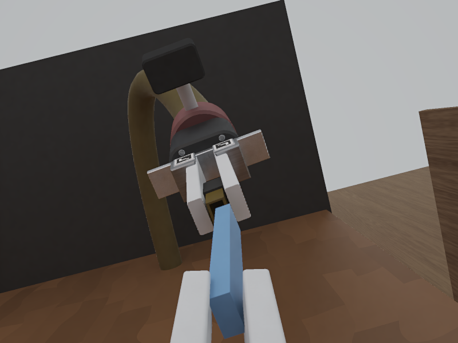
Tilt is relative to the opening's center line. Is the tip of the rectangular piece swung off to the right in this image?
Yes.
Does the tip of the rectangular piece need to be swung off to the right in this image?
No.
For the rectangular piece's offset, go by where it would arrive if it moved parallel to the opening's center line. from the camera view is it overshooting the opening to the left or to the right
to the right
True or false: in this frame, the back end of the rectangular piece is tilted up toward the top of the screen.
False
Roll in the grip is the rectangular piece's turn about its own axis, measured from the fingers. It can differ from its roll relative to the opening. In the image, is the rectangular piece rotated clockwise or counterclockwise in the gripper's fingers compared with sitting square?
counterclockwise
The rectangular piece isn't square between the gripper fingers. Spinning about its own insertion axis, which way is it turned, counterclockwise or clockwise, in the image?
counterclockwise
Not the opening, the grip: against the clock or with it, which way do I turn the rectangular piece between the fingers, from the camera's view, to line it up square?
with
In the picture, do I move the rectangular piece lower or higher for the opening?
Move it lower in the picture.
